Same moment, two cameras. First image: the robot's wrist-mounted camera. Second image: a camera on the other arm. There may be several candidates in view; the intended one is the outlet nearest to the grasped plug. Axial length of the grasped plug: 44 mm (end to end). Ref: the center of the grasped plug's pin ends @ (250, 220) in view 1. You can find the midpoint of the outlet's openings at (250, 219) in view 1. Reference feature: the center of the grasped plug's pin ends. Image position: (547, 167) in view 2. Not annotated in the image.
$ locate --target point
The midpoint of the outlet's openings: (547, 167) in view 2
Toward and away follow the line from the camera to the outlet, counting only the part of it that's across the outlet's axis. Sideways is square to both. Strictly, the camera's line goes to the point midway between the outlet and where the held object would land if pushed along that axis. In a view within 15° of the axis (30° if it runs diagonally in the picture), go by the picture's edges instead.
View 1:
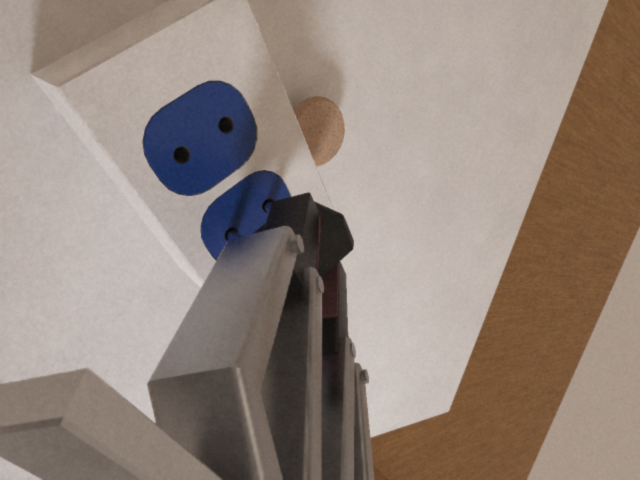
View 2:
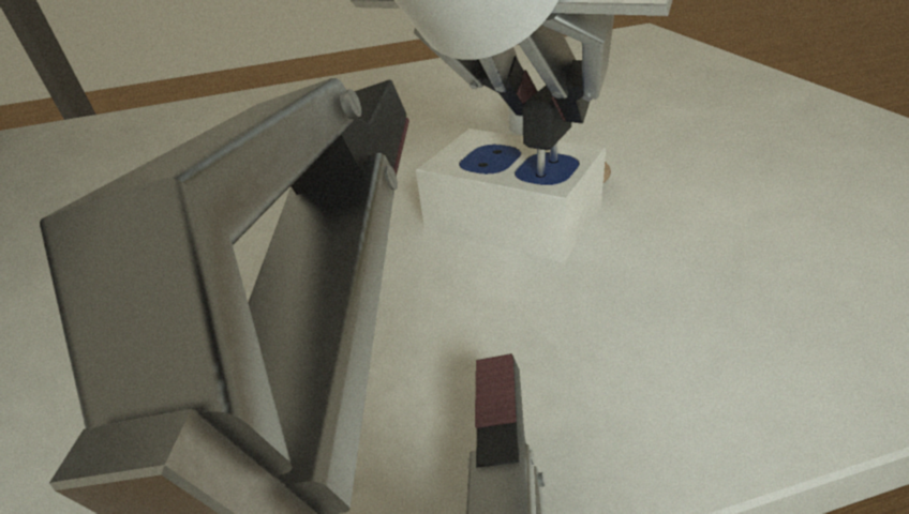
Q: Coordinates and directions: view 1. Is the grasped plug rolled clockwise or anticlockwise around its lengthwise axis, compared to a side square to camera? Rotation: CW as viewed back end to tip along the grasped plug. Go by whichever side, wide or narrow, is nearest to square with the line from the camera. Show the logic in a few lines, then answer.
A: Across its tip, its midline runs from (227, 238) to (272, 203)
Square to the camera, that would run from (235, 245) to (266, 195)
So it's rolled about 24° clockwise
=> clockwise
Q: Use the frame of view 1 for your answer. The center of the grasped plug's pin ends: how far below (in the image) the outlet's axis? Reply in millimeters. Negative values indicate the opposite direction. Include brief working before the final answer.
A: Tip at (250, 220), outlet at (250, 219)
Gap along the axis ≈ 0.2 mm
Pushed straight in, it lands at (250, 220)
Its miss has a component of 0.7 px toward the bottom of the picture
Scale that way ≈ 2.54 px/mm
Offset = 0.7 / 2.54 = 0.3 mm
=> 0.3
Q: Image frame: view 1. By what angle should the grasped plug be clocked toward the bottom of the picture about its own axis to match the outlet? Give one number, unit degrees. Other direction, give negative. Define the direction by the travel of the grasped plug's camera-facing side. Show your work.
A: Across its tip, its midline runs from (227, 238) to (272, 203)
Matched to the outlet, that would run from (227, 238) to (272, 203)
So it's rolled about 0°
=> 0
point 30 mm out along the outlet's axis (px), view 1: (293, 246)
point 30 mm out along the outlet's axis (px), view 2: (547, 118)
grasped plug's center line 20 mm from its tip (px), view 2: (547, 135)
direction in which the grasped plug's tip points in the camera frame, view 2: [0.09, 0.80, 0.59]
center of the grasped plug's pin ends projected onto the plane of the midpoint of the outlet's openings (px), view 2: (547, 168)
